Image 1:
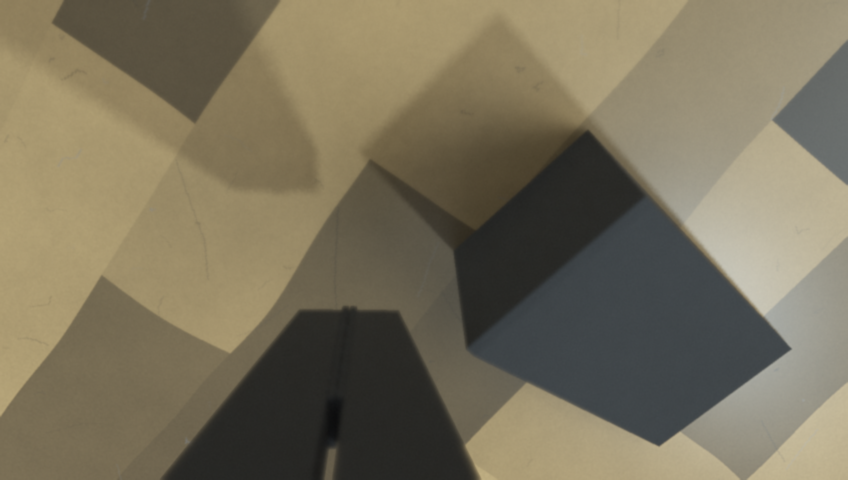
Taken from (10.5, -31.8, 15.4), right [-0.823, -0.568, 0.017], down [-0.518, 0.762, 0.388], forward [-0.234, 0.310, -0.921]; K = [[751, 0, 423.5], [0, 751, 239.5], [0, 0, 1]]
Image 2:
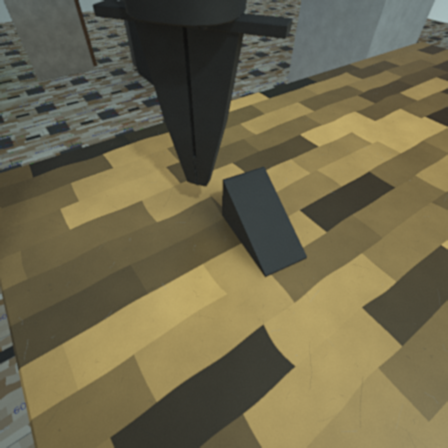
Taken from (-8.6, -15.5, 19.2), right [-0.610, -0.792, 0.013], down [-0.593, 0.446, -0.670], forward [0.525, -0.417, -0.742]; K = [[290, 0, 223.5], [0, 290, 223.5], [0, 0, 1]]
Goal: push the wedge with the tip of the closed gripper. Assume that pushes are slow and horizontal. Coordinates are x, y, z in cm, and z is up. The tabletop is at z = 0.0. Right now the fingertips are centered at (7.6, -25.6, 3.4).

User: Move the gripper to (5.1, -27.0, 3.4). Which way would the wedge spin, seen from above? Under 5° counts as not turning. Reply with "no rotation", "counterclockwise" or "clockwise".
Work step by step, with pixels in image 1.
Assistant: The push goes from (350, 327) to (506, 338).
In image 1, it goes mostly right.
The center of mass is at (611, 298). Projected to the push's height, it's at (637, 346).
The push's line passes through the center of mass.
Pushing right, through the center of mass, slides it with almost no turn.
Answer: no rotation

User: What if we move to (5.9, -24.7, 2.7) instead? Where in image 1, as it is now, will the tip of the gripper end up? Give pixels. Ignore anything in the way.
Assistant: (399, 383)

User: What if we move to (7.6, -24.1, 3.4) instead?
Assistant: (308, 384)
